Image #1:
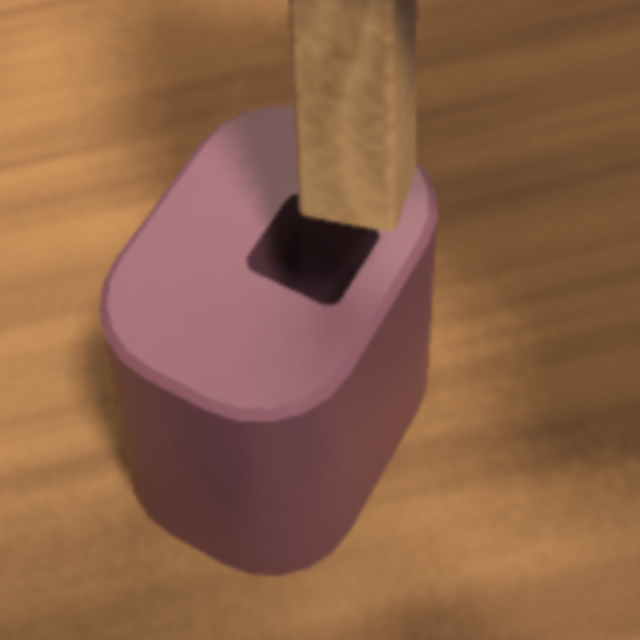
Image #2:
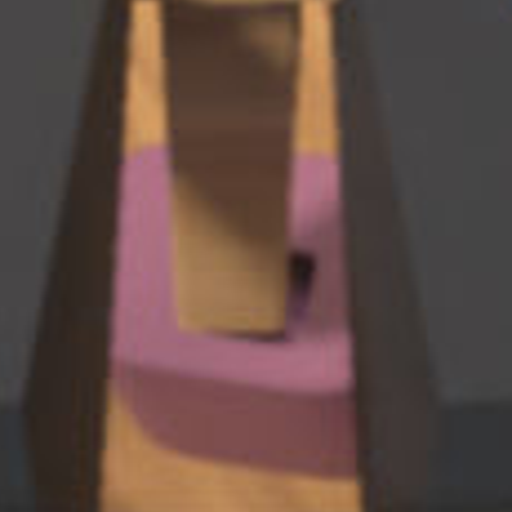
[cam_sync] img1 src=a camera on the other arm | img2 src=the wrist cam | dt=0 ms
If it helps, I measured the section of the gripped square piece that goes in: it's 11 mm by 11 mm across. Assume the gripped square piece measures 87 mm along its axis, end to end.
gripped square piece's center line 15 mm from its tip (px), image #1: [356, 88]
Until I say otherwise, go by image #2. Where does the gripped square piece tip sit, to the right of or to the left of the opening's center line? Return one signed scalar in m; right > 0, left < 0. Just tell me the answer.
-0.0025
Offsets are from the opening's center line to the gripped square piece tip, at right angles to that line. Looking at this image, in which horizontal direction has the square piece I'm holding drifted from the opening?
To the left.
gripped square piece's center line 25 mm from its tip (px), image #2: [230, 169]
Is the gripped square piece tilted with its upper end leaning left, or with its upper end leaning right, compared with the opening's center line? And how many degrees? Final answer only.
8.7 degrees right
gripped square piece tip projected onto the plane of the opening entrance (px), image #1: [358, 265]
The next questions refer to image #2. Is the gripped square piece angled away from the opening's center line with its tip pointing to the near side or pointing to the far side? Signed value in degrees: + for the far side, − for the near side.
-0.8
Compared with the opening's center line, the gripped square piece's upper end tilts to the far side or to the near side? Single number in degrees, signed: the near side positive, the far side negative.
-0.8
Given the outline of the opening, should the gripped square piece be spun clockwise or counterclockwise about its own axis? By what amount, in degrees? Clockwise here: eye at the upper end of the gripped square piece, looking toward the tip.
13.3 degrees clockwise
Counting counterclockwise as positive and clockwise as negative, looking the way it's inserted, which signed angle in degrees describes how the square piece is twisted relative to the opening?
13.3°
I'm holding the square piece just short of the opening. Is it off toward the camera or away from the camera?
It's off toward the camera.
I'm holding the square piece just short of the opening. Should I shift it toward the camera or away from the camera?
I should shift it away from the camera.
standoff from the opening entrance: 0.0149 m
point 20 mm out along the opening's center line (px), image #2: [232, 220]
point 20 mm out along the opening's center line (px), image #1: [310, 144]
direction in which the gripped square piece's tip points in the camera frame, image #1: [0.06, 0.81, 0.59]
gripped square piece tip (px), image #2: [230, 287]
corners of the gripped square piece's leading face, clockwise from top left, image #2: [179, 243], [282, 243], [284, 331], [177, 331]
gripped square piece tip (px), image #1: [358, 189]
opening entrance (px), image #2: [256, 292]
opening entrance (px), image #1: [313, 248]
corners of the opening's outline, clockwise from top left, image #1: [292, 189], [384, 230], [334, 310], [240, 265]
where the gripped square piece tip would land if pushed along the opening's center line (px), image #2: [249, 336]
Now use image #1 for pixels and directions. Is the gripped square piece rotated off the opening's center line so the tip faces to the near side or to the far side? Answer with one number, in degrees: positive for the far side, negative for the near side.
-8.7
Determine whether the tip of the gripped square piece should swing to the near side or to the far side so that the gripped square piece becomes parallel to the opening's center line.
far side
